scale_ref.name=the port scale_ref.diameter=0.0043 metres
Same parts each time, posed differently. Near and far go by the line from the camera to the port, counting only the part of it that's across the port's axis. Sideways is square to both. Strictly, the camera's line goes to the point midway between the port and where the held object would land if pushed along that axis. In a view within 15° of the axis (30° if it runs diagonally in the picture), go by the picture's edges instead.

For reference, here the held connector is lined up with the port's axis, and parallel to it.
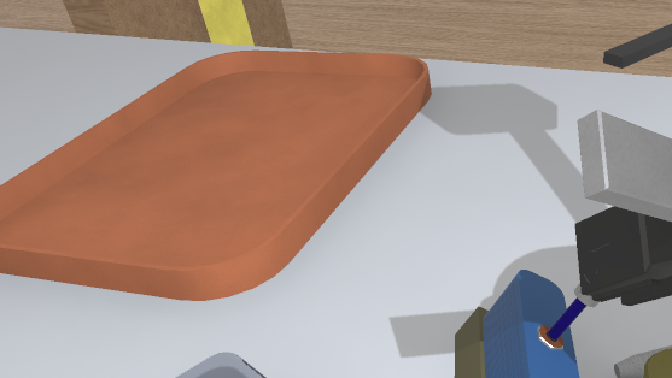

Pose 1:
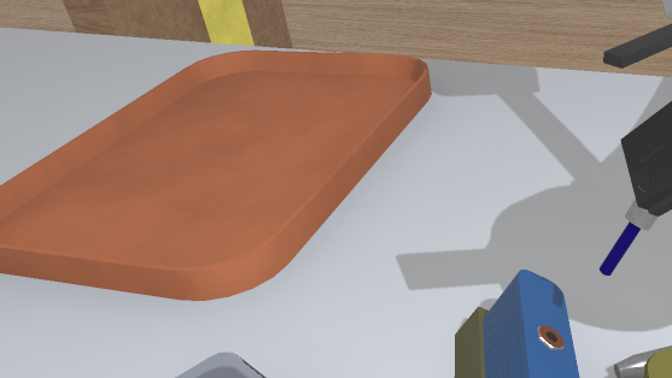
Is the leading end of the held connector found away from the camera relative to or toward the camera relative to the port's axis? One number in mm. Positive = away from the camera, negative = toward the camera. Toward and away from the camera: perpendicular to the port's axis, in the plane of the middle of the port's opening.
1
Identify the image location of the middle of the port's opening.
(551, 336)

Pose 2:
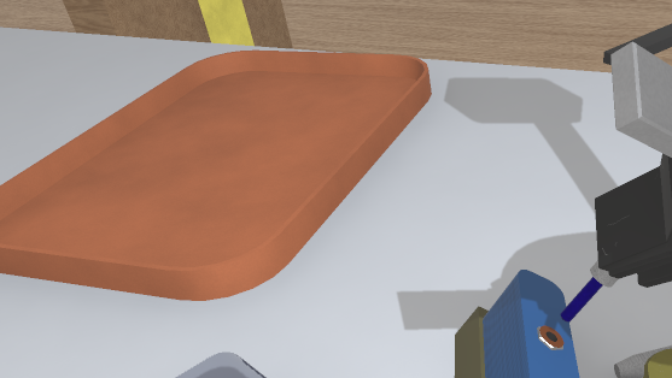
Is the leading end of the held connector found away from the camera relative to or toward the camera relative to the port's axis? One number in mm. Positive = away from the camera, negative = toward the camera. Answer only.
-1
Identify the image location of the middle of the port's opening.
(551, 336)

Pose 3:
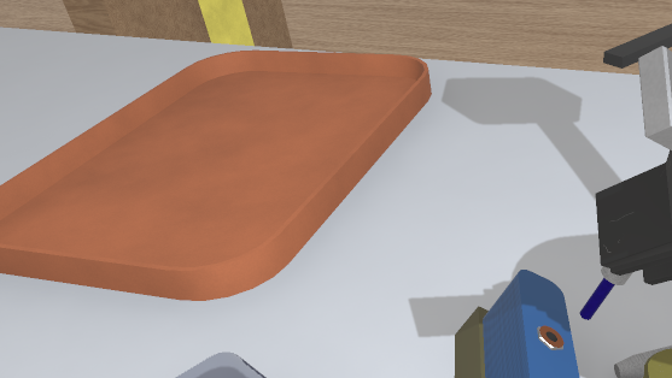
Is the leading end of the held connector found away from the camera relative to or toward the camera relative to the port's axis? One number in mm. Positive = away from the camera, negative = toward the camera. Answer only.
4
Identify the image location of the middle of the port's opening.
(551, 336)

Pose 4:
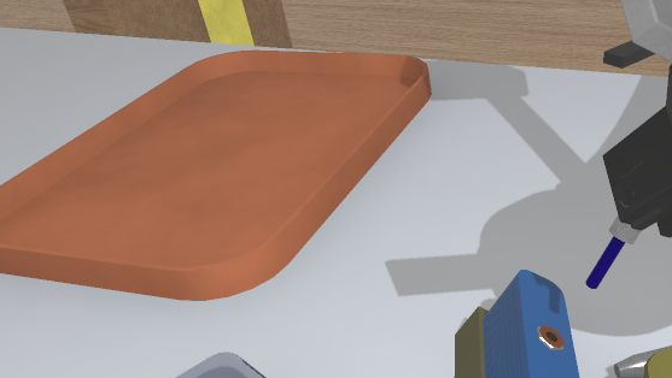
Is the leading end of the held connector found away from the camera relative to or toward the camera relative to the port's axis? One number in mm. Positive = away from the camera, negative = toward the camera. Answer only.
0
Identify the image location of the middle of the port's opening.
(551, 336)

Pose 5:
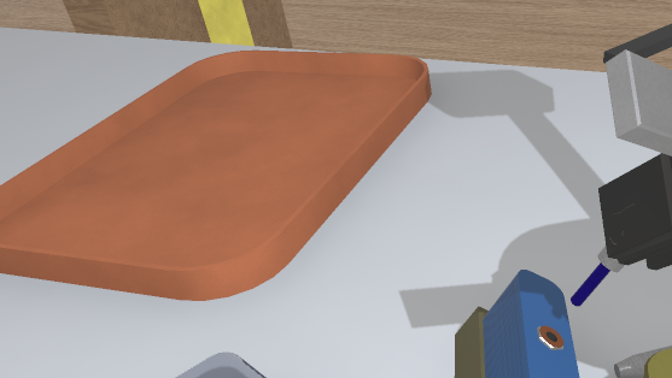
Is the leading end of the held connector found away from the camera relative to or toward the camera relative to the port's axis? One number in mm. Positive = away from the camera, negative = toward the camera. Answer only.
7
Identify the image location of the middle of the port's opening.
(551, 336)

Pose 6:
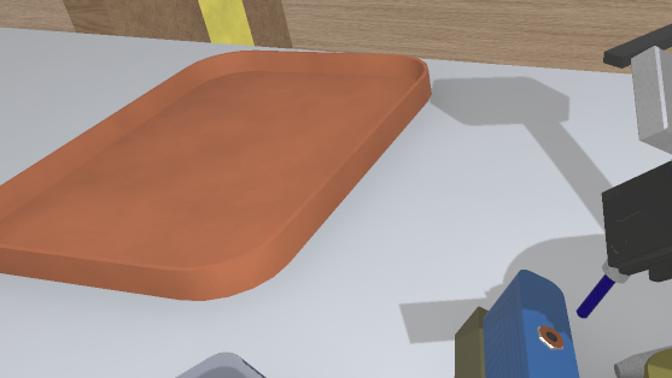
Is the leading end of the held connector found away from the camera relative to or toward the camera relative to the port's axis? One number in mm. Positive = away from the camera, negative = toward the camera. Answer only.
-1
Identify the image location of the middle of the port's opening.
(551, 336)

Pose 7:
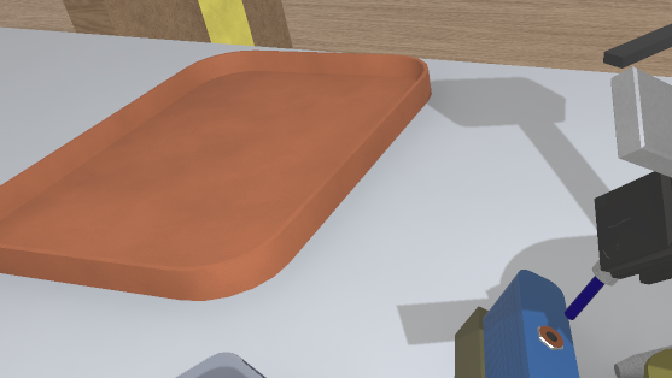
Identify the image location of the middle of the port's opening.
(551, 336)
